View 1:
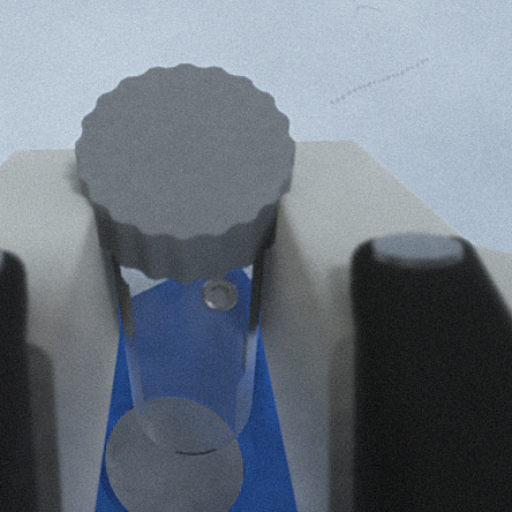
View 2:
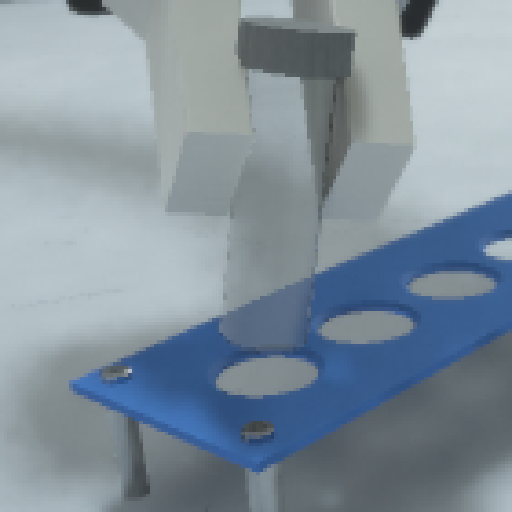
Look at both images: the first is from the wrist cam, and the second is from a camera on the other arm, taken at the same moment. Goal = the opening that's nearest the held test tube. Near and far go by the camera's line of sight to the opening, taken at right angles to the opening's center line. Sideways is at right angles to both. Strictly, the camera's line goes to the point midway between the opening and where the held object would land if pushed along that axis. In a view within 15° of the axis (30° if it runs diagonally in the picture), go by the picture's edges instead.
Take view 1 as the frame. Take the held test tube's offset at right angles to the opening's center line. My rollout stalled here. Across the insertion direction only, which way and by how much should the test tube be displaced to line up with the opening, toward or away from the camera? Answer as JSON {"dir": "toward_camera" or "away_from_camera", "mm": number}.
{"dir": "toward_camera", "mm": 4}
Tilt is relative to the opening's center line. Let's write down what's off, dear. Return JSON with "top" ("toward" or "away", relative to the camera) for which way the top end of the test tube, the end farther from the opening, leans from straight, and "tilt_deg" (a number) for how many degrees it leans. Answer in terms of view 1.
{"top": "toward", "tilt_deg": 5}
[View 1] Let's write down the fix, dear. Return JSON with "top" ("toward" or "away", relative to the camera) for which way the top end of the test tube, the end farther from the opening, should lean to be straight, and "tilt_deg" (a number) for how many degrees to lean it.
{"top": "away", "tilt_deg": 5}
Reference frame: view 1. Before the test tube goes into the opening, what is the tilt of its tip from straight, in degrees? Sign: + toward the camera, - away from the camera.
-5°
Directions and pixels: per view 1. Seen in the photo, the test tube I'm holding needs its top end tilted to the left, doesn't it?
No
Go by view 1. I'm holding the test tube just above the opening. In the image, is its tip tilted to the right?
Yes
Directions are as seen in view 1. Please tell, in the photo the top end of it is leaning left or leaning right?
left
